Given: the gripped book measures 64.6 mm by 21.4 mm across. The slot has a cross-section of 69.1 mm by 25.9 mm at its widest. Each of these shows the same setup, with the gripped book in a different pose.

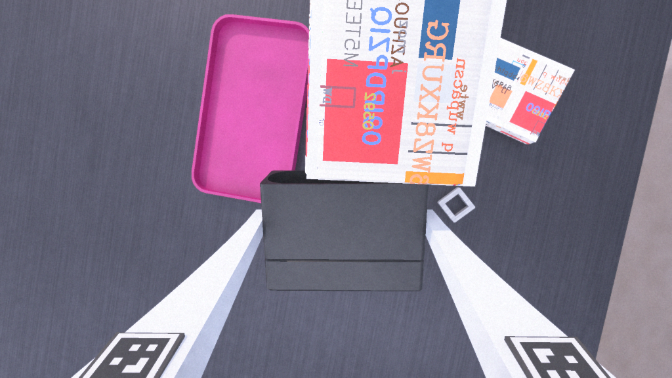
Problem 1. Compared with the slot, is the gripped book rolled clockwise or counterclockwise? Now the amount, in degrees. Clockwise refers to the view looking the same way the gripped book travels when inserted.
counterclockwise, 3°

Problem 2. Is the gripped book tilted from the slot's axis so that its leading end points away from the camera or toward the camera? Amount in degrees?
away, 1°

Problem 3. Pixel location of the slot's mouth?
[343, 176]

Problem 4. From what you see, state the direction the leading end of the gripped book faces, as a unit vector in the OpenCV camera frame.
[-0.05, 0.96, 0.28]

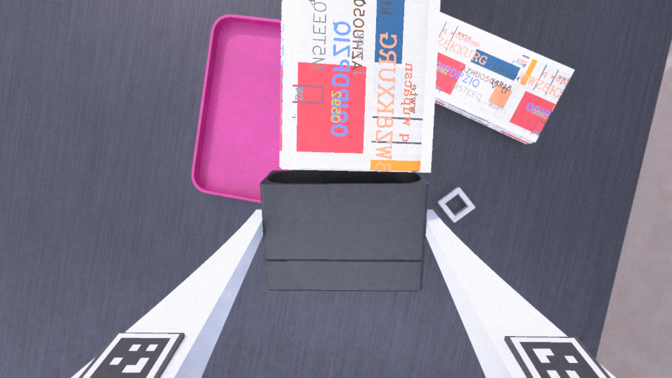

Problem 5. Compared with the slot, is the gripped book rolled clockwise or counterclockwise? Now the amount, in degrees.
counterclockwise, 10°

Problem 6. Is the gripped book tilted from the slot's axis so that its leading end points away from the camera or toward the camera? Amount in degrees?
toward, 9°

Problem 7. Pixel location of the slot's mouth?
[343, 176]

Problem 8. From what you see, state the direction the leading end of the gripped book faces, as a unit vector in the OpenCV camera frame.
[-0.03, 0.99, 0.10]

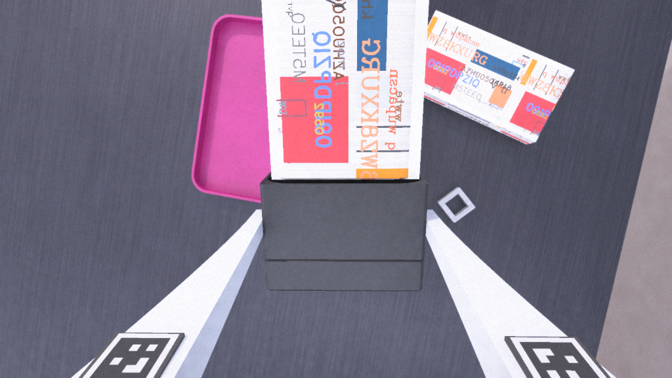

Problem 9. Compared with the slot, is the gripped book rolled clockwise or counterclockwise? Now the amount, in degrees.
0°

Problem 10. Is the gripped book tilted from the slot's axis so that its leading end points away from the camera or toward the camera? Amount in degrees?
0°

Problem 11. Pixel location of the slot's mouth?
[343, 176]

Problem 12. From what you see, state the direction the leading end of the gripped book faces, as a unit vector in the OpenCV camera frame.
[0.01, 0.97, 0.26]
